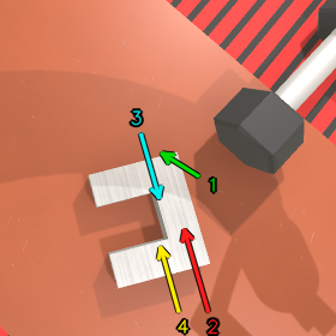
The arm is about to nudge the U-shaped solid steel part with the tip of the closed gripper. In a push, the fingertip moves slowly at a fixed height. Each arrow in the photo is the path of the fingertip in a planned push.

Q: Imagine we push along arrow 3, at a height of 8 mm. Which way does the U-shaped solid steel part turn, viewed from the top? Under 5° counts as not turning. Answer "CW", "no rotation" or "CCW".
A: CW

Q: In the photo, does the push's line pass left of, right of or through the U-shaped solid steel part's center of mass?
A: Right of it

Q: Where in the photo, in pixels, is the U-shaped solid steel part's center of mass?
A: (152, 217)

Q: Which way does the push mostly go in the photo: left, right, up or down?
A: down

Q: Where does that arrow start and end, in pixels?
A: From (141, 134) to (159, 197)
